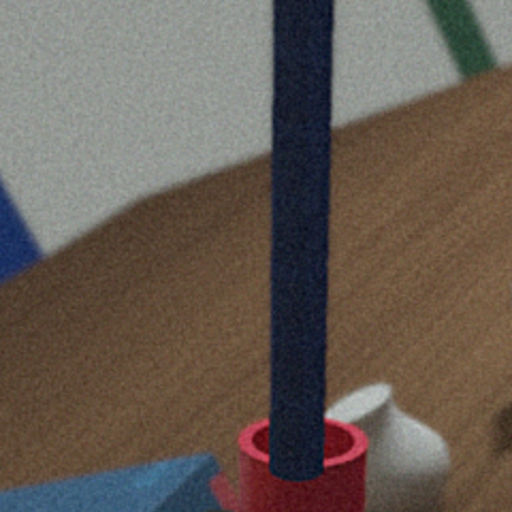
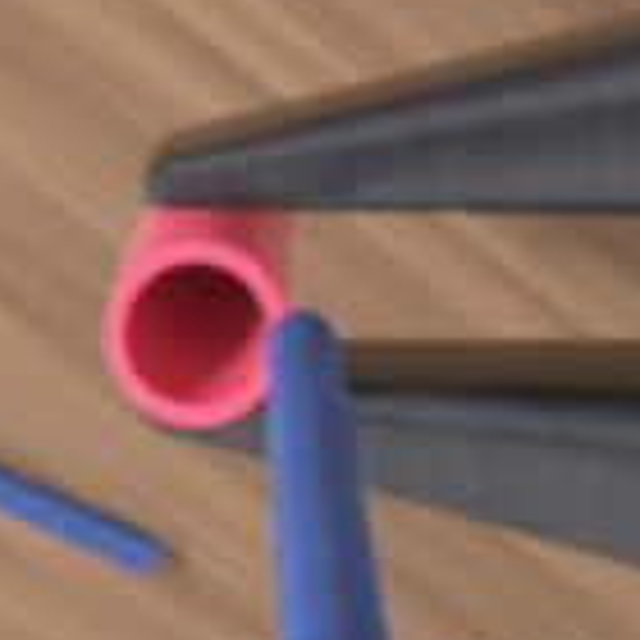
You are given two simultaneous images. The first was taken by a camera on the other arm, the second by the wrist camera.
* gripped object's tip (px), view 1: (296, 468)
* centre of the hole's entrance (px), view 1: (303, 440)
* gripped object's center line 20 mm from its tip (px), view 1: (299, 265)
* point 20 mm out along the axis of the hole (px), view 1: (307, 244)
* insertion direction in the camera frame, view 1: [-0.02, 0.95, 0.31]
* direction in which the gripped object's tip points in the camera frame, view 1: [-0.02, 0.94, 0.35]
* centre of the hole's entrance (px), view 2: (195, 333)
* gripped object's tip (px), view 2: (300, 344)
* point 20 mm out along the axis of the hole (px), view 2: (177, 422)
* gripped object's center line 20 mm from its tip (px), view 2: (310, 437)
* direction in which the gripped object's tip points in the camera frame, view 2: [-0.04, 0.00, 1.00]
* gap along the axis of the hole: 0.2 mm
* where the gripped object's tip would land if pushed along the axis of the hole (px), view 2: (300, 343)
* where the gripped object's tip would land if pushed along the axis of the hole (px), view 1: (296, 471)
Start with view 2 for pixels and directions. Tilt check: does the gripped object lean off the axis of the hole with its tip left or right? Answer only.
left
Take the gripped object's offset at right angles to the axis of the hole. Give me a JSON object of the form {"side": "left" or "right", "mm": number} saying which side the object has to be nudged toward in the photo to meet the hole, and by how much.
{"side": "left", "mm": 7.4}
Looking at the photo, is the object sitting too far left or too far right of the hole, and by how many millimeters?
Too far right, 7.4 mm
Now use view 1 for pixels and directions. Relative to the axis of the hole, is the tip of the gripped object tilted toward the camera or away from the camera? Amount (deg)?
2° away
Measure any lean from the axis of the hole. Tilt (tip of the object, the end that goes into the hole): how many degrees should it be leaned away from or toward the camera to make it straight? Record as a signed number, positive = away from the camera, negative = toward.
-2°
